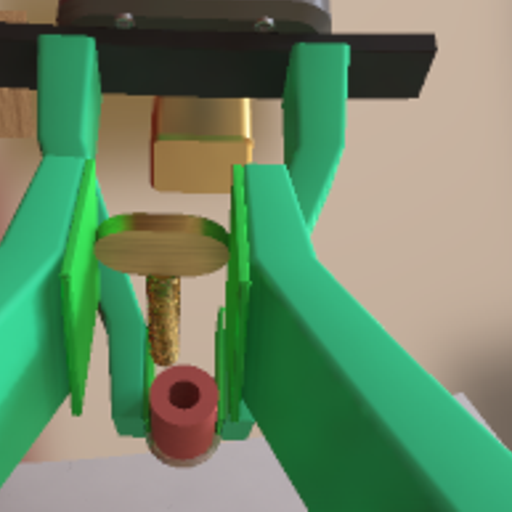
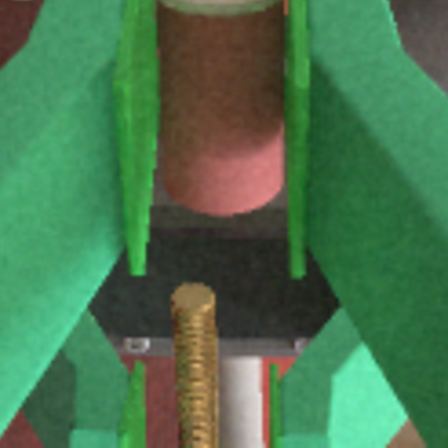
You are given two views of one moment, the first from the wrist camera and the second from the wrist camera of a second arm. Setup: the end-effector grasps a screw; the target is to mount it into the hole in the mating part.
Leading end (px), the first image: (164, 354)
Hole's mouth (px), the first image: (184, 394)
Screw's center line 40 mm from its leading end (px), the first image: (162, 243)
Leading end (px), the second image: (193, 296)
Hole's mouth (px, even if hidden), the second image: (222, 178)
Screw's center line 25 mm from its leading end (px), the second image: (198, 434)
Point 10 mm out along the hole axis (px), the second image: (223, 247)
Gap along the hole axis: 16.2 mm
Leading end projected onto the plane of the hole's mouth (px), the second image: (189, 186)
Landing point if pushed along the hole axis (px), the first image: (165, 386)

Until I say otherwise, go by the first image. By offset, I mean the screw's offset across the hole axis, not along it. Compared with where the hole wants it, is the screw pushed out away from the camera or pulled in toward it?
Pushed out

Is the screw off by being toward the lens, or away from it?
Away from the lens, 1.7 mm.

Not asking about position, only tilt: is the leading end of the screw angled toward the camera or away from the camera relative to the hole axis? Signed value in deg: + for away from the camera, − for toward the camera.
0.0
